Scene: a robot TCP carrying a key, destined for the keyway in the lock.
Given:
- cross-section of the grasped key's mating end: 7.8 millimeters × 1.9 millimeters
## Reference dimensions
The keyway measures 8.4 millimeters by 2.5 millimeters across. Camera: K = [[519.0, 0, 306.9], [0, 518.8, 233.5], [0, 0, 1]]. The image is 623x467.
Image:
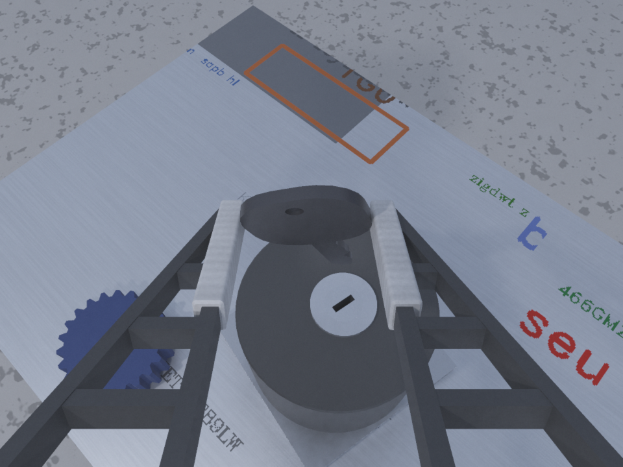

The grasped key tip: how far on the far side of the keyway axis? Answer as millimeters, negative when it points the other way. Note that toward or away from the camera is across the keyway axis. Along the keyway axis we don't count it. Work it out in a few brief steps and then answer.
Tip at [347, 261], keyway at [343, 303]
Gap along the axis ≈ 38.8 mm
Pushed straight in, it lands at [341, 307]
Its miss has a component of 4.7 px to the near side
Scale that way ≈ 2.65 px/mm
Offset = 4.7 / 2.65 = 1.8 mm
So: -1.8
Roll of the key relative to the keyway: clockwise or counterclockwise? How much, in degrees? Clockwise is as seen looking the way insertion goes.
34° clockwise
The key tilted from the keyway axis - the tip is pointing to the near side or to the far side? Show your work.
Tip at [347, 261]
50 mm back along its center line: [286, 197]
If it were straight, that would be at [359, 157]
The difference has a component of 40.0 px to the near side
At about 4.09 px/mm, that's 40.0 / 4.09 = 9.8 mm
Its upper end leans asin(9.8 / 50) = 11° that way, so its tip points to the far side
So: Far side
